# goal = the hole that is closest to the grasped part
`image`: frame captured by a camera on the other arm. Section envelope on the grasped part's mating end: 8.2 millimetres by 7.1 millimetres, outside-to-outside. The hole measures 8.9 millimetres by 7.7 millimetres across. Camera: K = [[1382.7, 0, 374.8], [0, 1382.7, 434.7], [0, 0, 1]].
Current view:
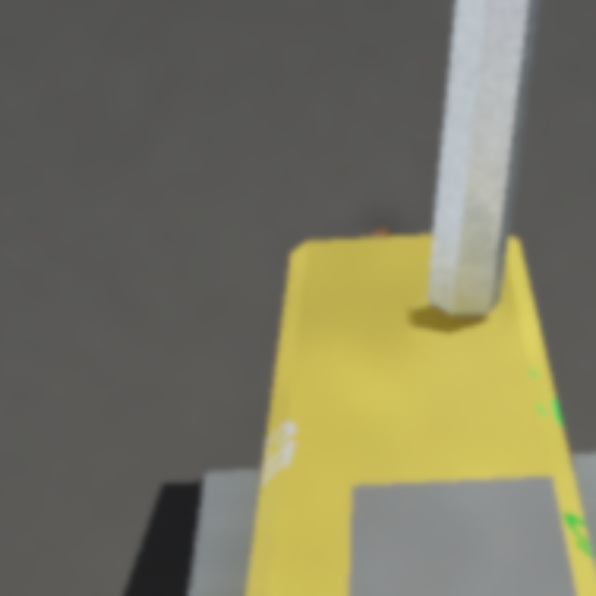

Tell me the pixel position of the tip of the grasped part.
x=463, y=304
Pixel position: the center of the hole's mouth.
x=447, y=312
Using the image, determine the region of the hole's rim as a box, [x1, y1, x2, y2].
[411, 296, 484, 330]
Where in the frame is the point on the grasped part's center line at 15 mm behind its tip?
x=478, y=171
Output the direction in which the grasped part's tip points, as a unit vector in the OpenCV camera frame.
[-0.07, 0.87, 0.48]
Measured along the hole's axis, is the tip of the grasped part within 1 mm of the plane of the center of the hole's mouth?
Yes
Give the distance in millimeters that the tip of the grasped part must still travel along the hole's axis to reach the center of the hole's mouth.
0.8 mm
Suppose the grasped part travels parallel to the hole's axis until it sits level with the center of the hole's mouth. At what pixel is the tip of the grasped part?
x=463, y=311
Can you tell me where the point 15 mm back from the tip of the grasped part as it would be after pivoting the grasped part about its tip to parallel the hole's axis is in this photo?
x=460, y=172
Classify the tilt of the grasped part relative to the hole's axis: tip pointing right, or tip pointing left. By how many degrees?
7.3° left
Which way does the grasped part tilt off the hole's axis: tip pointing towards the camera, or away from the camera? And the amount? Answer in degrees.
1.8° towards
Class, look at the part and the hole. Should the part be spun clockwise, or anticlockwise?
anticlockwise
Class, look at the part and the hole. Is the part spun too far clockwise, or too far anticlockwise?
clockwise
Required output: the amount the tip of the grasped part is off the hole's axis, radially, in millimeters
1.8
